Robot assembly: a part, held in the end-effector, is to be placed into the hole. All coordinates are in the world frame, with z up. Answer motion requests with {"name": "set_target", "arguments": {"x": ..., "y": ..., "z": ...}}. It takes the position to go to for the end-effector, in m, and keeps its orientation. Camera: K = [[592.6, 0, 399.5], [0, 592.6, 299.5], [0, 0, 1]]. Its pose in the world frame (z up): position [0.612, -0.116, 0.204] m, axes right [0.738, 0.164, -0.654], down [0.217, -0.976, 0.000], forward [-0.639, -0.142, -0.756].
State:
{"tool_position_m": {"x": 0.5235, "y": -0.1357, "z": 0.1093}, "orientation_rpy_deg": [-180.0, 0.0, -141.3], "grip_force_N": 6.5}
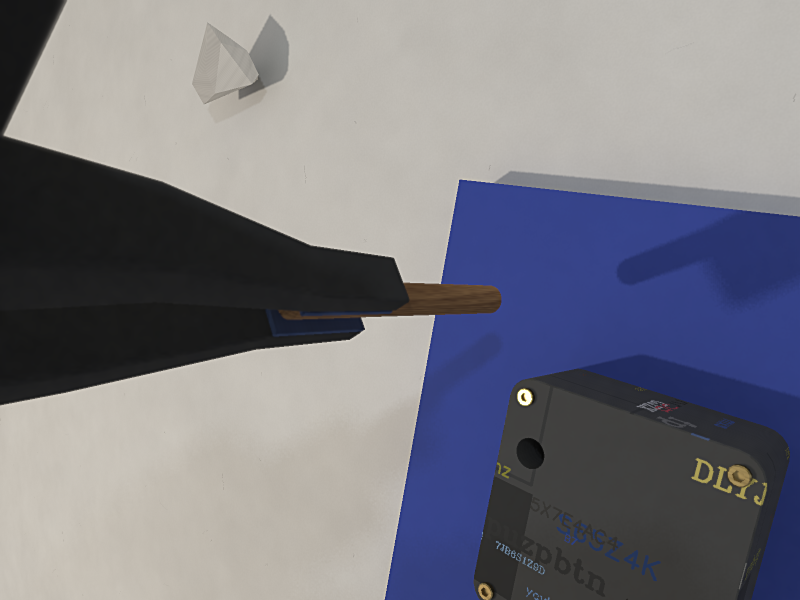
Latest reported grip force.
6.5 N
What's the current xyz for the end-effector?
{"x": 0.5235, "y": -0.1357, "z": 0.1093}
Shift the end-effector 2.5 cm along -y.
{"name": "set_target", "arguments": {"x": 0.5235, "y": -0.1607, "z": 0.1093}}
